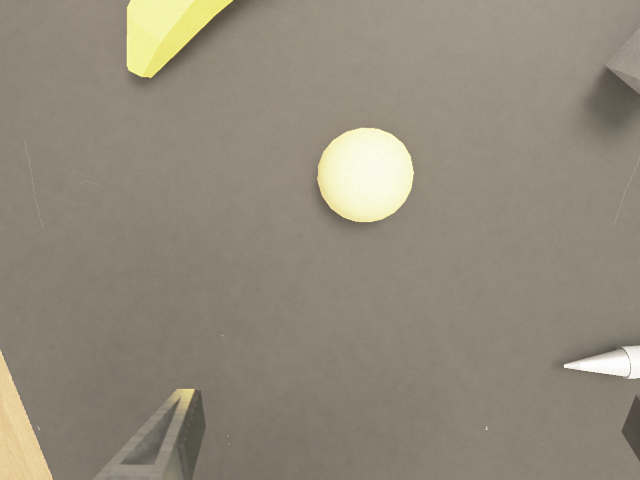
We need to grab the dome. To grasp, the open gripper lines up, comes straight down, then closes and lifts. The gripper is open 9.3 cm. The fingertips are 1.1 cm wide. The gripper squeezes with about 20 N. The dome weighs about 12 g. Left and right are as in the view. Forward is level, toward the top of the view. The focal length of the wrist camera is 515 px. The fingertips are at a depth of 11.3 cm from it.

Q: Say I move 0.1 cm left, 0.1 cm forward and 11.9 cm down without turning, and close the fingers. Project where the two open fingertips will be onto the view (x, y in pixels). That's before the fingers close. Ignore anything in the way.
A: (261, 191) and (481, 192)

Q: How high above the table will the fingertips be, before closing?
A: 1.4 cm

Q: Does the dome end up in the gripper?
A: No.

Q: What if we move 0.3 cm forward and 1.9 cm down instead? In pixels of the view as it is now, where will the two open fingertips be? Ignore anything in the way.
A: (218, 341) and (593, 345)

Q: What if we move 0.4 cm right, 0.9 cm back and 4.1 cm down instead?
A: (248, 324) and (561, 327)
